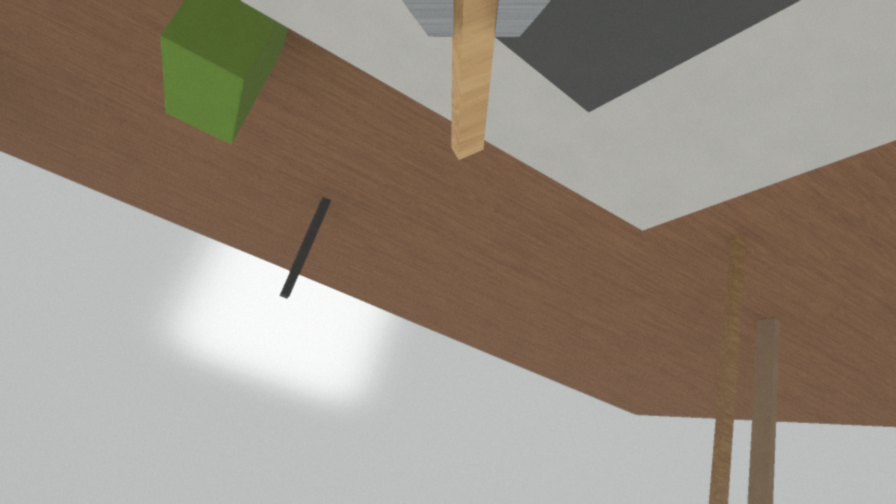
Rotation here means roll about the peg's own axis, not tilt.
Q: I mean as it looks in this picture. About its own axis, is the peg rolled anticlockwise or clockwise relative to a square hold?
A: anticlockwise
